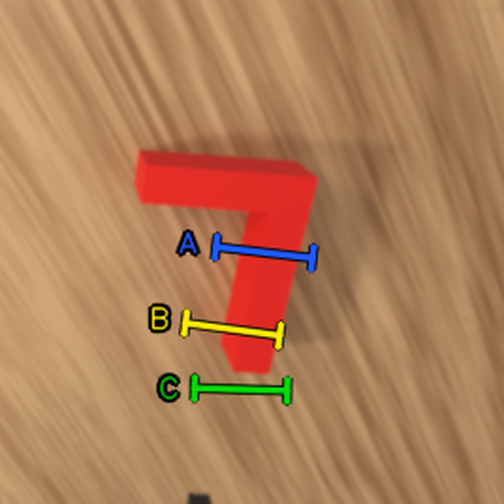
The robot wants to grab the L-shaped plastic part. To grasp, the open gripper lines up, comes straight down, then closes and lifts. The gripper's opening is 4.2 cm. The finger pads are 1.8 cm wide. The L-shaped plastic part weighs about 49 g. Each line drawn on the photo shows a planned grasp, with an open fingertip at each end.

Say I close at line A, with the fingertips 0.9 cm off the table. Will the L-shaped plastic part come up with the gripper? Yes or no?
Yes
